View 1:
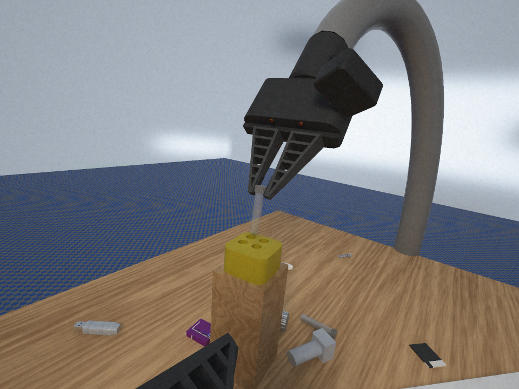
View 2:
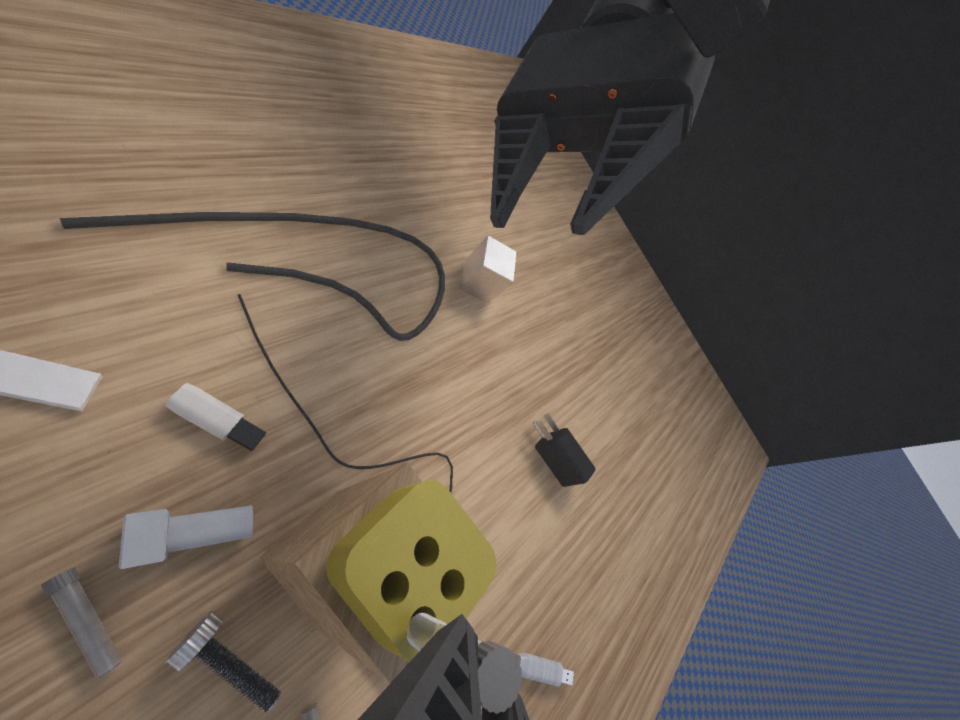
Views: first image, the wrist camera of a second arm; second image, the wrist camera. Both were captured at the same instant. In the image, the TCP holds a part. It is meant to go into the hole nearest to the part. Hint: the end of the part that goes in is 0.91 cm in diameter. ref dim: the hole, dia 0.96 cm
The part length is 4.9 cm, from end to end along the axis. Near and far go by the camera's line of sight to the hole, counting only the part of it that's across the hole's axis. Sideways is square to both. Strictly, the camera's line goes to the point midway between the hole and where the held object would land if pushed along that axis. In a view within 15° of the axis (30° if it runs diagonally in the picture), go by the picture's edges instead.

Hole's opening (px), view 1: [251, 236]
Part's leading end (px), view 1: [254, 232]
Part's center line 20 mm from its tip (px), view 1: [256, 213]
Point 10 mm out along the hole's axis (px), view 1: [251, 227]
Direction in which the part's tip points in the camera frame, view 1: [-0.14, 0.97, 0.22]
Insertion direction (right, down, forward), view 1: [-0.09, 0.96, 0.28]
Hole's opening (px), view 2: [423, 623]
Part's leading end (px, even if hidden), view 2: [419, 629]
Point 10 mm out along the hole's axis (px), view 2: [437, 628]
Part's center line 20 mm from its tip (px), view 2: [445, 645]
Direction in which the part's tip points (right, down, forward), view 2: [-0.47, 0.33, 0.82]
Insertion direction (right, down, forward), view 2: [-0.53, 0.36, 0.77]
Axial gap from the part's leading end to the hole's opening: 0.44 cm
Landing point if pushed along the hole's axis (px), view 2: [413, 627]
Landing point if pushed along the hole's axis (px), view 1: [253, 236]

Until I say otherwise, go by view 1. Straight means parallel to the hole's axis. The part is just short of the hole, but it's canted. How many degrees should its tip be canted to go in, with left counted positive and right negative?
-3°

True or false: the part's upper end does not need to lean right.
true

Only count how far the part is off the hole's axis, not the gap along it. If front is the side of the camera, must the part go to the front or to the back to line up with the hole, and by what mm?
To the front, 1.7 mm.

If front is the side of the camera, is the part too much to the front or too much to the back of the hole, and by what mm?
Too much to the back, 1.7 mm.

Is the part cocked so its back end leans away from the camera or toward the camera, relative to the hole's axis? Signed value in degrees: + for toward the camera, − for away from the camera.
-3

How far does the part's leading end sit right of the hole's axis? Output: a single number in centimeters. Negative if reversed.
0.29

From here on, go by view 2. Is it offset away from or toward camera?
Toward
